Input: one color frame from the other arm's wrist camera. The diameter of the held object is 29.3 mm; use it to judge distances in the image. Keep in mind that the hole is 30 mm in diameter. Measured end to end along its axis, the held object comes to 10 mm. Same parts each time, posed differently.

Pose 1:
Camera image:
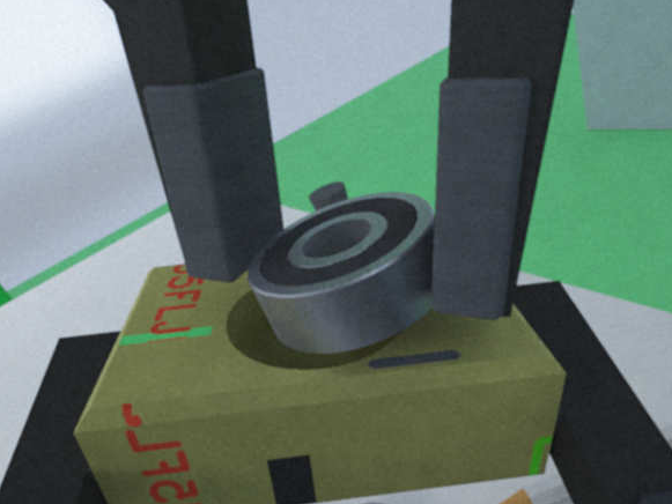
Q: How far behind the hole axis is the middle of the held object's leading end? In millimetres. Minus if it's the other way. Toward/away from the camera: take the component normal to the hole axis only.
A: -1.6
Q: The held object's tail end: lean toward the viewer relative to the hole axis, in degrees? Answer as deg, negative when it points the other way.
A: -1

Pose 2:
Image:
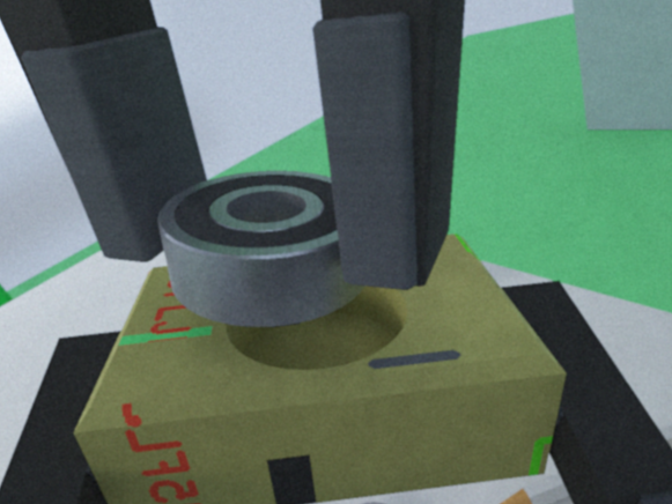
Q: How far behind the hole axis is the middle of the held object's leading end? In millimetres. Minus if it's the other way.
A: -2.8
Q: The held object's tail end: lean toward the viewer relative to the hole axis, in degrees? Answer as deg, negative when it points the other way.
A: +3

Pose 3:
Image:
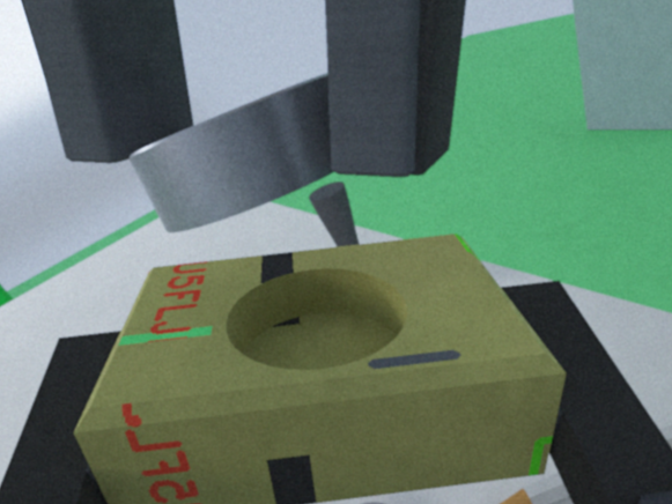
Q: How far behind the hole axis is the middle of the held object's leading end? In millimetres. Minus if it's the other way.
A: -3.5
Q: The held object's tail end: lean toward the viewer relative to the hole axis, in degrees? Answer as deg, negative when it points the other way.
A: -11

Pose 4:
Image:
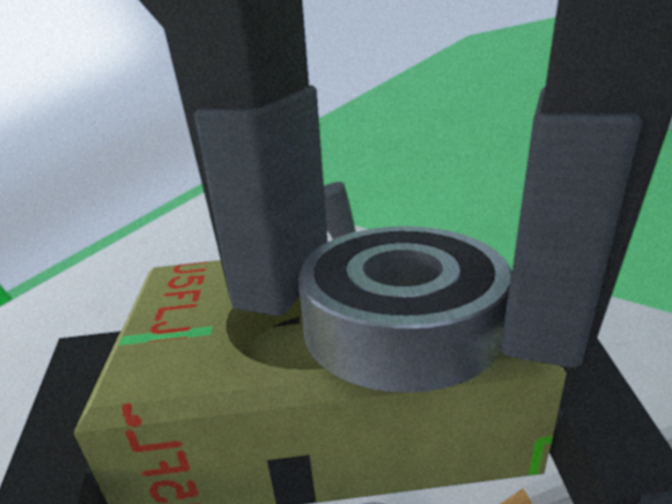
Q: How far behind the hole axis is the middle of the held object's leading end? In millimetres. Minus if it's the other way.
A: -8.0
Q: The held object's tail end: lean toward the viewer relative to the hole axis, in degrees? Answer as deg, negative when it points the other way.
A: 0

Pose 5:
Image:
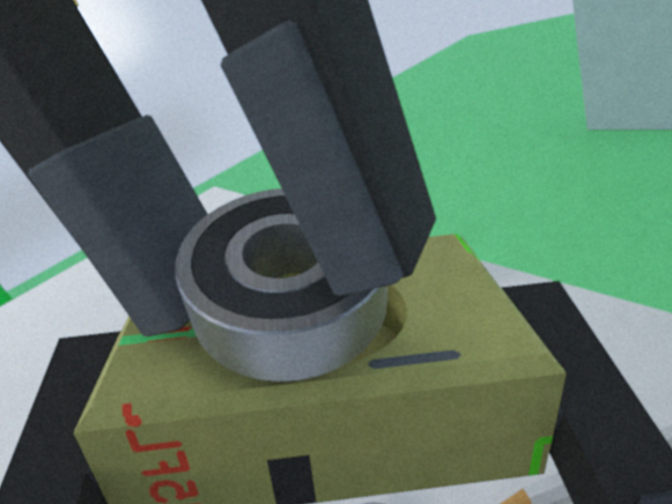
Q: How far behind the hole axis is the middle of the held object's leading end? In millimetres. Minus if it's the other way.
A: -5.0
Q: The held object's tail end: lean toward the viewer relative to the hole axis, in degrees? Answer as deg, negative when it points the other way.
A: +16

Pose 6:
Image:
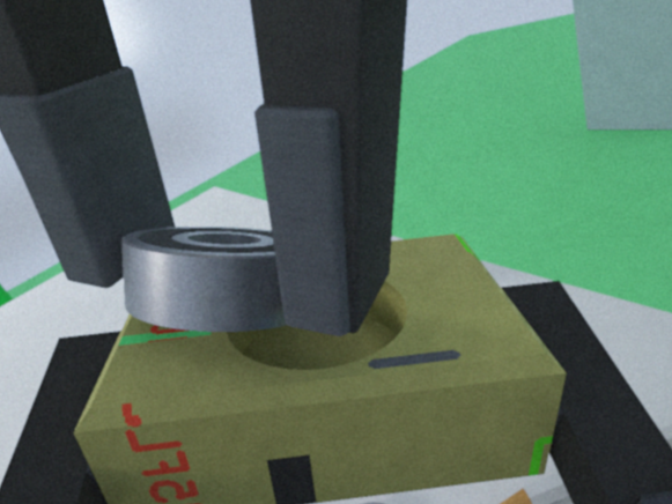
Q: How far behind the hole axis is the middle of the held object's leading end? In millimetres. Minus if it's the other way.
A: -0.2
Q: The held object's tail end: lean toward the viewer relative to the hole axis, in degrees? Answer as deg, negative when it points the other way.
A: -15

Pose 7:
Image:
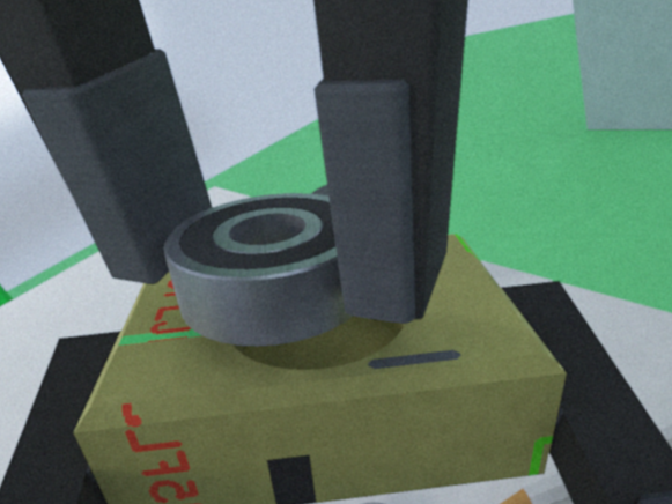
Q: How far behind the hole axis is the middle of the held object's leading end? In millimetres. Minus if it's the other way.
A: -2.7
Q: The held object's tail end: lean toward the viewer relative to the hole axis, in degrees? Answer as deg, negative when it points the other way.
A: 0

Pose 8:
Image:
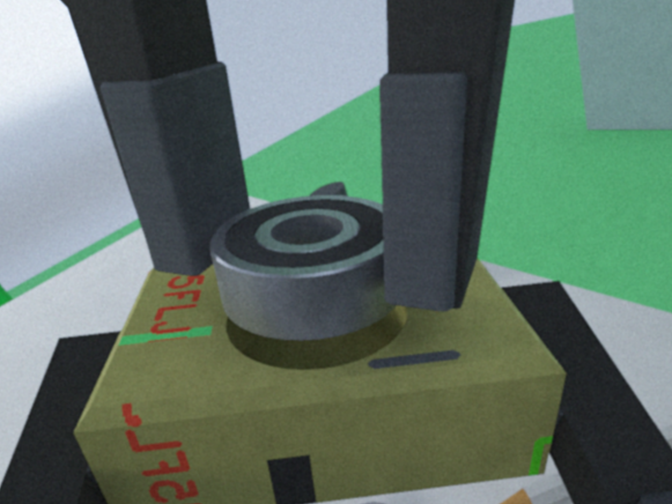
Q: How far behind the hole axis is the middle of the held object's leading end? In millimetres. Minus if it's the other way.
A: 0.0
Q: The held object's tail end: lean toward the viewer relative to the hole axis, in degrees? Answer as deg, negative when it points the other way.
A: 0
